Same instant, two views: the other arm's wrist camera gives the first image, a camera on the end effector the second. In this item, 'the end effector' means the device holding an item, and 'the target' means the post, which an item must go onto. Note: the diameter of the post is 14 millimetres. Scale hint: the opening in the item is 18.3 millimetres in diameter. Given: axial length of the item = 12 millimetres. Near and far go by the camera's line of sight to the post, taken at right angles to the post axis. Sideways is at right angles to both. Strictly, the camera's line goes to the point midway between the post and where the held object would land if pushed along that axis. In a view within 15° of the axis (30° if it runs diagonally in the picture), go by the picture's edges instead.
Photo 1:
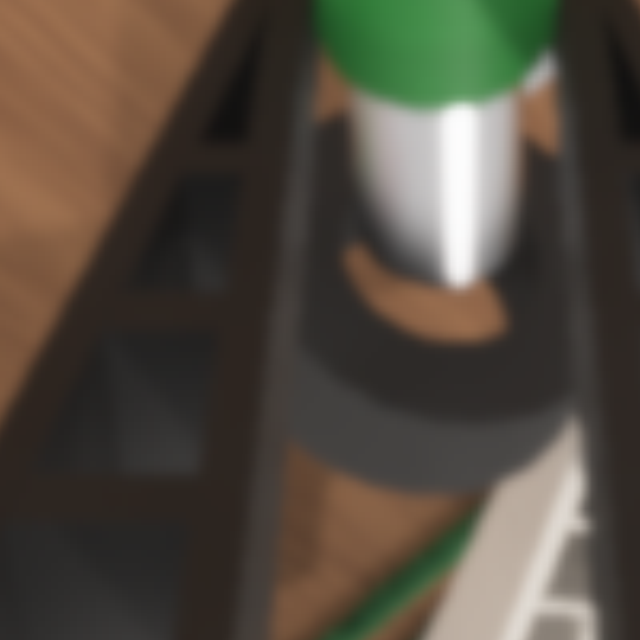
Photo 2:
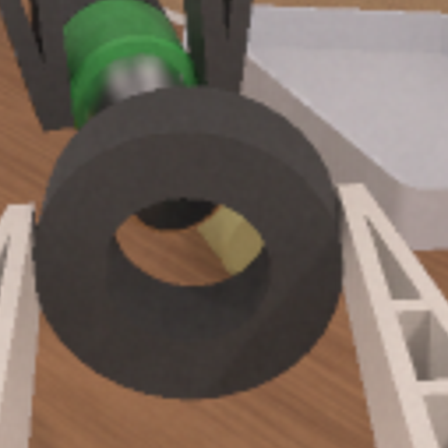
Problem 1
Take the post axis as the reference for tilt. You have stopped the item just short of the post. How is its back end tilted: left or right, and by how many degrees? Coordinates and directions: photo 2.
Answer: Left, 14°
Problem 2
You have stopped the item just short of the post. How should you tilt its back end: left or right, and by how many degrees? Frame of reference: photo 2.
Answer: Right, 14°
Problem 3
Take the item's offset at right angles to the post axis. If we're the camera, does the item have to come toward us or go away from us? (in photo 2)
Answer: toward us
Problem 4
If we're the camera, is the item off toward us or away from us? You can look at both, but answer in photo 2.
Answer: away from us
